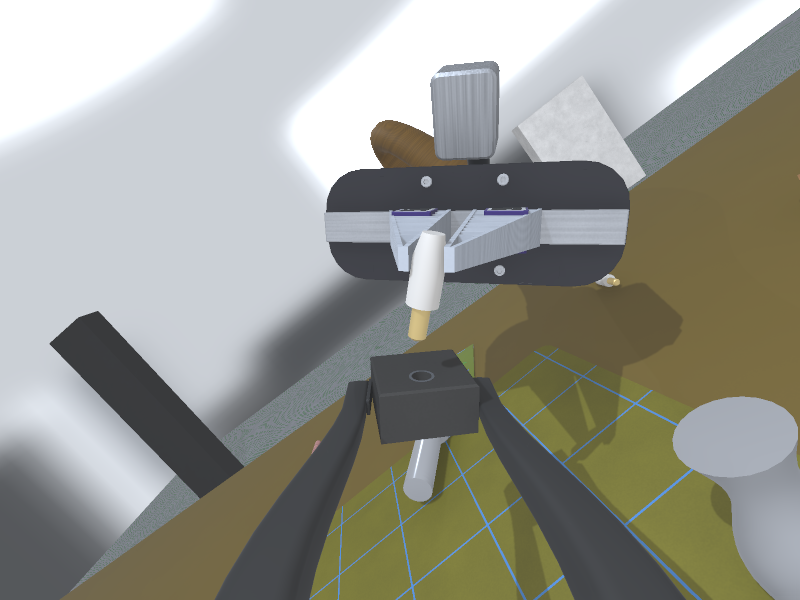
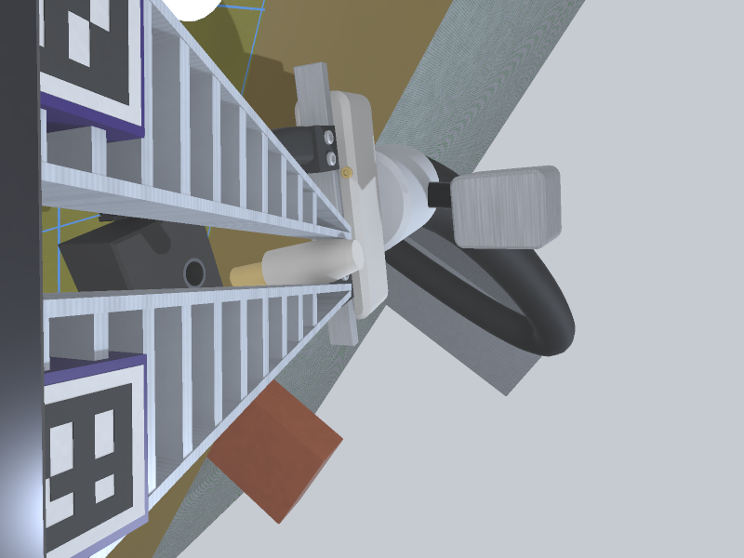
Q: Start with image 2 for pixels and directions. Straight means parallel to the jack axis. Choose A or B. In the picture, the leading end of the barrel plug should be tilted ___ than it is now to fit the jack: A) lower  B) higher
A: B
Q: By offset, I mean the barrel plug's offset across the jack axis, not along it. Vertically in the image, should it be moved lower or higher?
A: Higher
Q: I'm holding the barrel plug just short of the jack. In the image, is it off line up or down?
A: down
